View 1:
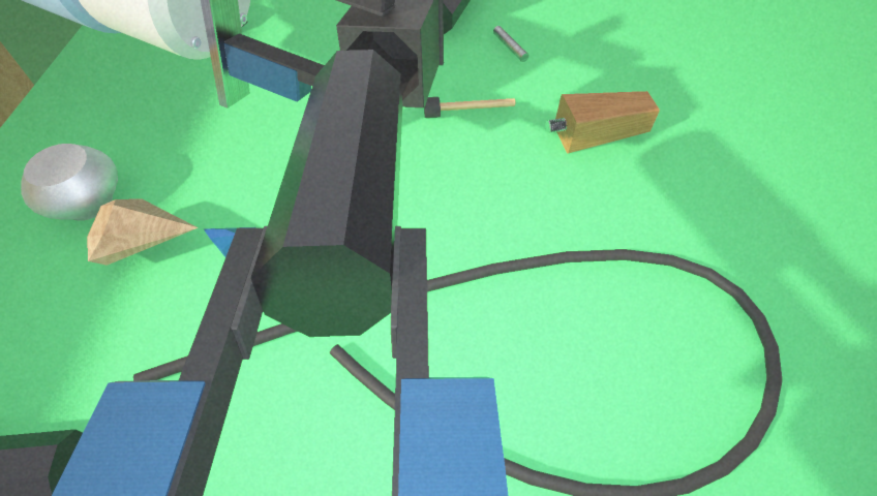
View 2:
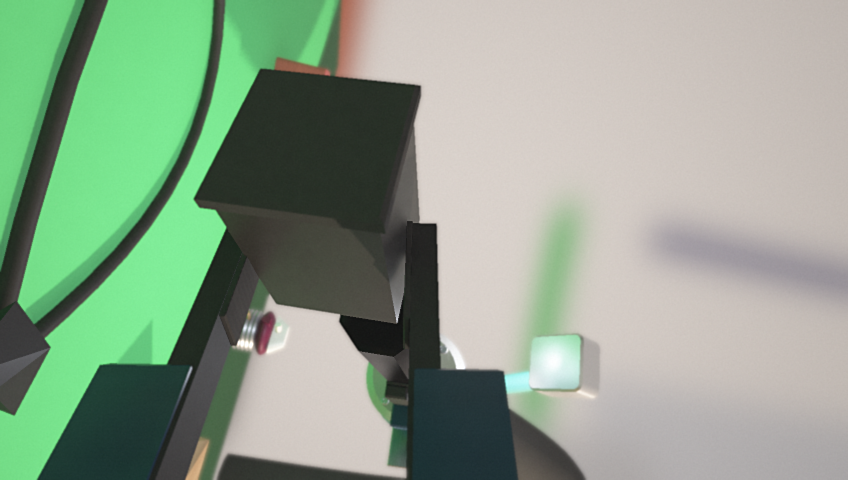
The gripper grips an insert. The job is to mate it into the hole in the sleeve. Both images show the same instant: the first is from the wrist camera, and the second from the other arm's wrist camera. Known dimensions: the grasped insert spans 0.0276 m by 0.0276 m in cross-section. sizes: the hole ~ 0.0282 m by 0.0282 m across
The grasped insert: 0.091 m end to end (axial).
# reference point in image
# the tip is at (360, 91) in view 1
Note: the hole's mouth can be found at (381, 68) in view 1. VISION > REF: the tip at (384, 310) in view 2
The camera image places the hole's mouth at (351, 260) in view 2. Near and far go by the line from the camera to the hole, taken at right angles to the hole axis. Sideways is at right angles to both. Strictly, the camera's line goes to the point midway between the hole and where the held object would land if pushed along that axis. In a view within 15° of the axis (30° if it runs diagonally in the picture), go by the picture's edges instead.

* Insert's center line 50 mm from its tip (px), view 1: (345, 178)
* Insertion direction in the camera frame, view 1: [0.14, -0.67, 0.73]
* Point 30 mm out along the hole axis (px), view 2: (365, 307)
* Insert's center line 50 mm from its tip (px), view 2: (399, 340)
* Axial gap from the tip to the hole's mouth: 31.0 mm
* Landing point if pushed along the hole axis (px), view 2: (373, 263)
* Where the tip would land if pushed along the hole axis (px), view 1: (380, 53)
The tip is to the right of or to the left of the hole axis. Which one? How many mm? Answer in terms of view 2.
Right, 5.5 mm
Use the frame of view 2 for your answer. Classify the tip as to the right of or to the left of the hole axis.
Right
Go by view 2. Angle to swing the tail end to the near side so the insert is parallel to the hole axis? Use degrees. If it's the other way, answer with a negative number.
9
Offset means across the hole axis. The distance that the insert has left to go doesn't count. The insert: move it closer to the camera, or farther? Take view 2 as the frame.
Farther
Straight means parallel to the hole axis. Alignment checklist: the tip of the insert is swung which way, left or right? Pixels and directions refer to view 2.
left
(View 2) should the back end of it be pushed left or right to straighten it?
left
